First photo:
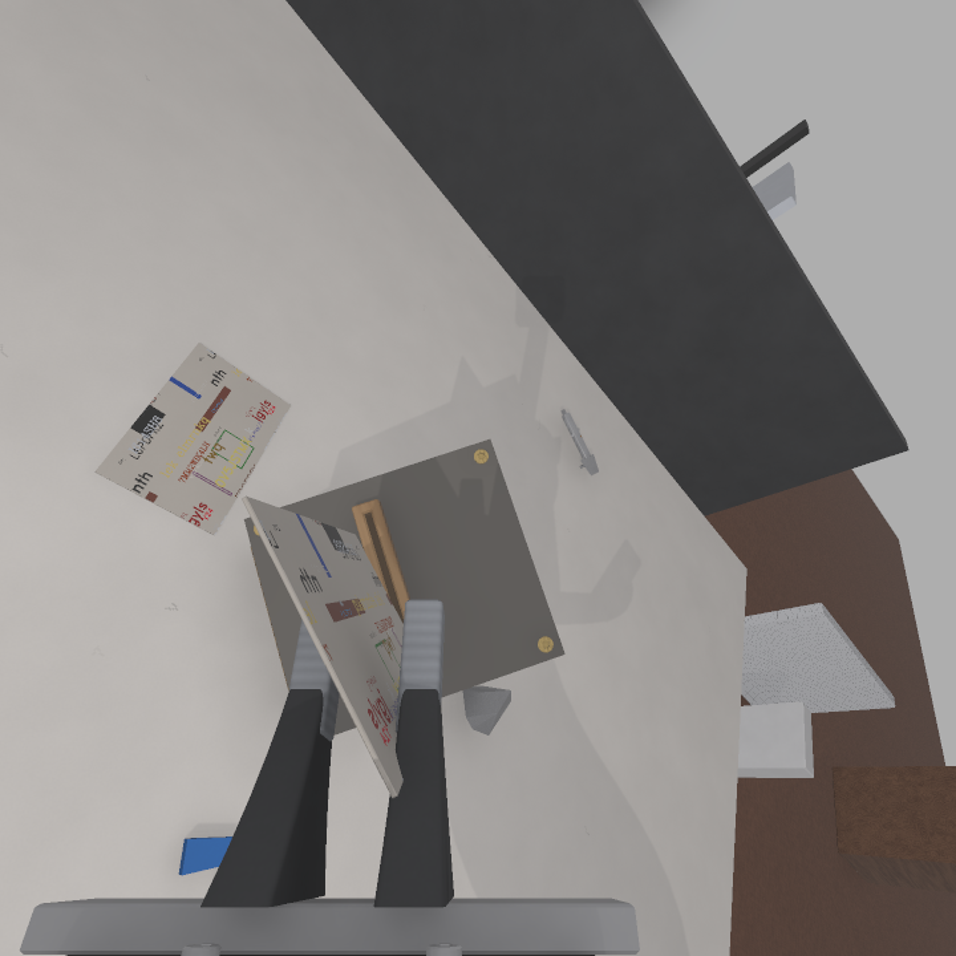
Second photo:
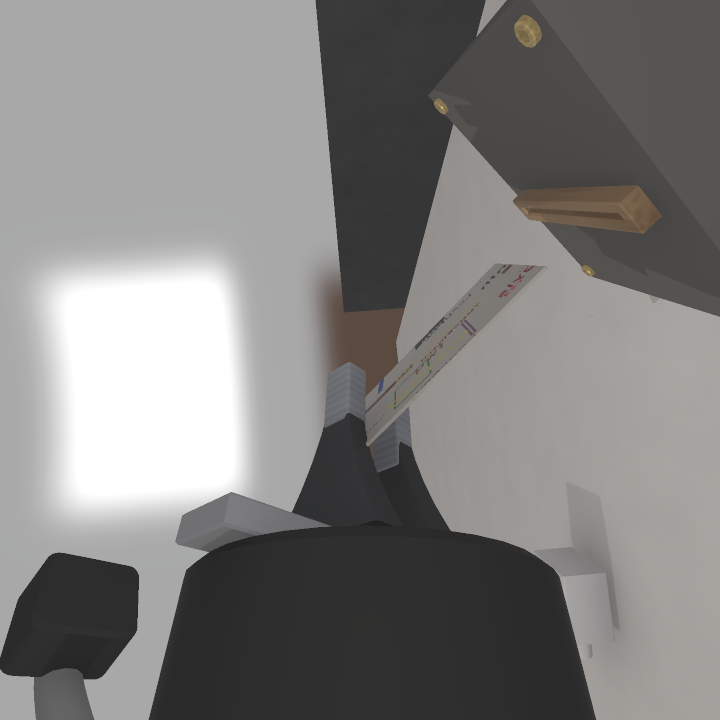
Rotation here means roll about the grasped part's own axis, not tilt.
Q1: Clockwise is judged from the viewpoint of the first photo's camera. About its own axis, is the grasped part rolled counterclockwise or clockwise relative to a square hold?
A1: Counterclockwise
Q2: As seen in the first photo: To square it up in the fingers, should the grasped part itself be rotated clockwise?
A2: Yes
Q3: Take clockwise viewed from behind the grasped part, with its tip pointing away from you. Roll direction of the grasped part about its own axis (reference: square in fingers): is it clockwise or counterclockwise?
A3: Counterclockwise
